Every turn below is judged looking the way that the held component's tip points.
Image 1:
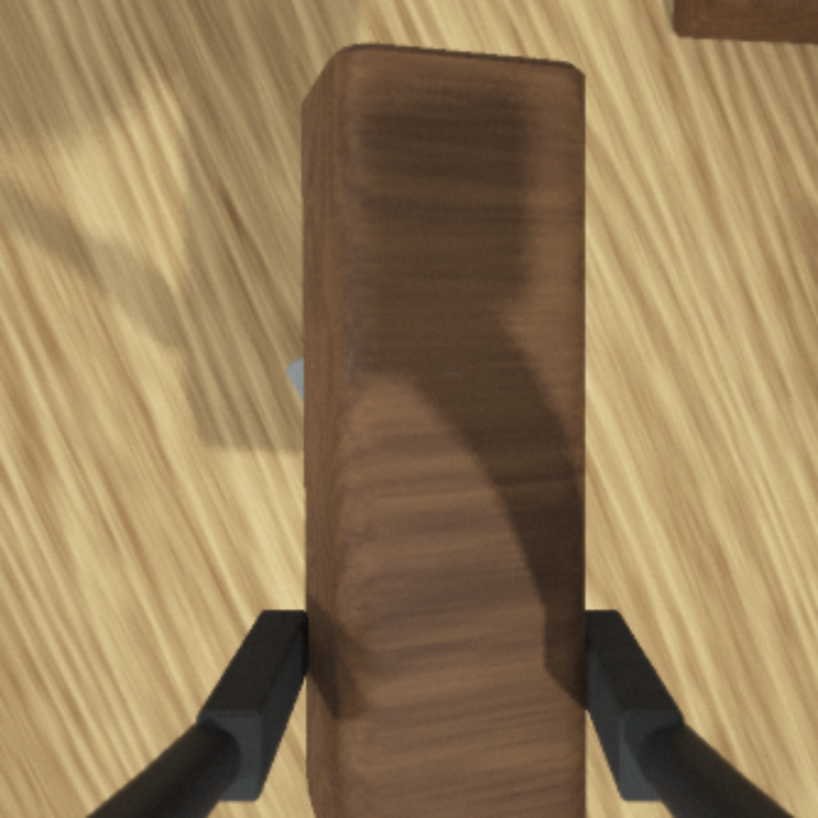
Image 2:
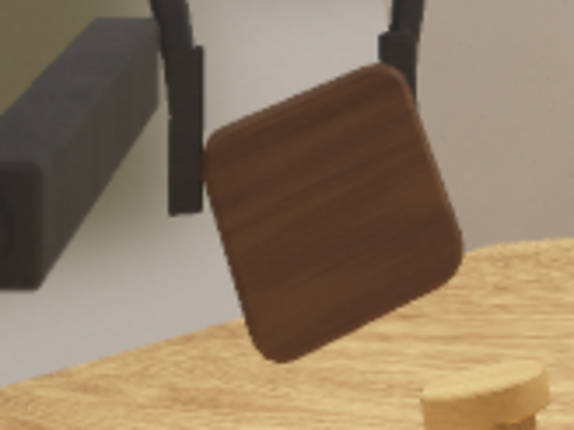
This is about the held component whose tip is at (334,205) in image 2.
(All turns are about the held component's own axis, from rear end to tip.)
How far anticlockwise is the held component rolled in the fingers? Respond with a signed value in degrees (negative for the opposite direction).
-18
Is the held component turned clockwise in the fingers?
yes
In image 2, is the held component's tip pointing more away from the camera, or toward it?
toward
